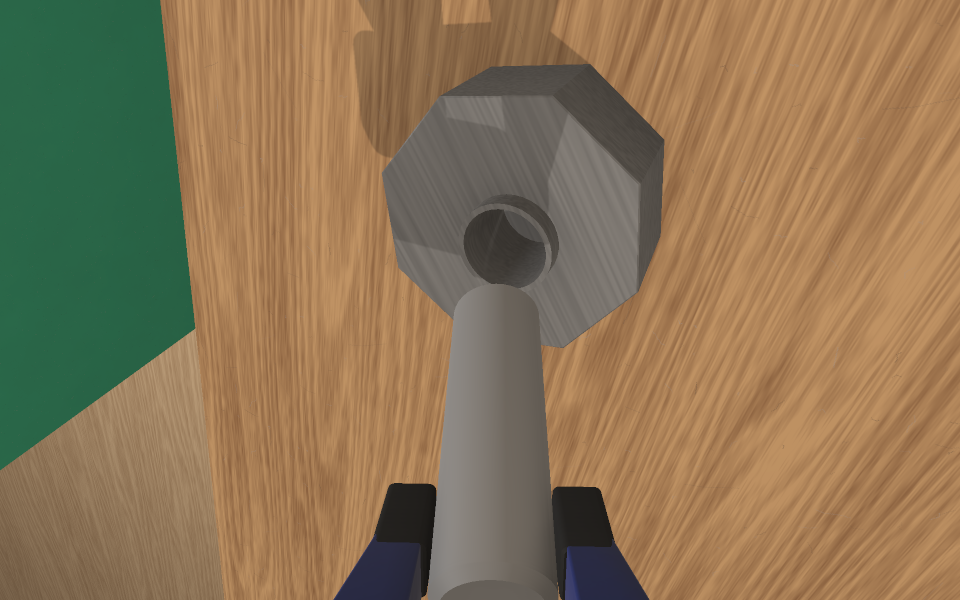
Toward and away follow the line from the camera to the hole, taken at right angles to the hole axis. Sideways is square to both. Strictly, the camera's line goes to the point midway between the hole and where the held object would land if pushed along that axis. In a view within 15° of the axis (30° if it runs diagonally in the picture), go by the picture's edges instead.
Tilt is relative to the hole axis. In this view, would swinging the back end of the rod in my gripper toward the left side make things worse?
No
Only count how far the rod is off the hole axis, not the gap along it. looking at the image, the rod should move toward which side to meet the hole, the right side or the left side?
the left side
